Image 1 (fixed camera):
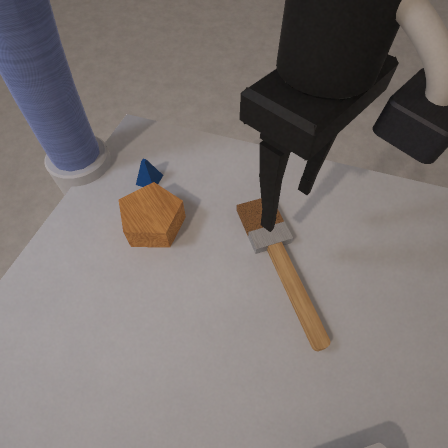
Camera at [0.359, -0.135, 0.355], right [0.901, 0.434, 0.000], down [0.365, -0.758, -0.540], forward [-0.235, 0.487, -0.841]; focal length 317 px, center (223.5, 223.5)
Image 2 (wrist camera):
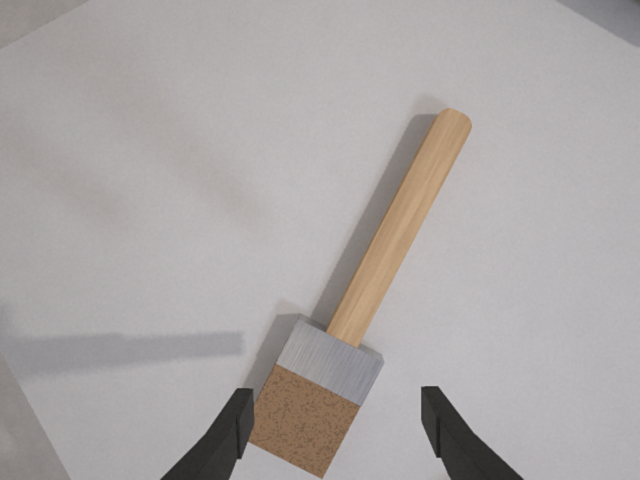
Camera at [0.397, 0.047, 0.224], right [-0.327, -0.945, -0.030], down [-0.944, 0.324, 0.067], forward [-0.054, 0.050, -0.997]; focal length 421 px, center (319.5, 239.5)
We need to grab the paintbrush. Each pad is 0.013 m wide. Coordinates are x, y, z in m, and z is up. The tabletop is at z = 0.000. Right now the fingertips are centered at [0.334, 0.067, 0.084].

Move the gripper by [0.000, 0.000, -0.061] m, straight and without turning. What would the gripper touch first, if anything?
Nothing

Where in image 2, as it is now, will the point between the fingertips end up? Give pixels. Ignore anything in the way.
[335, 347]
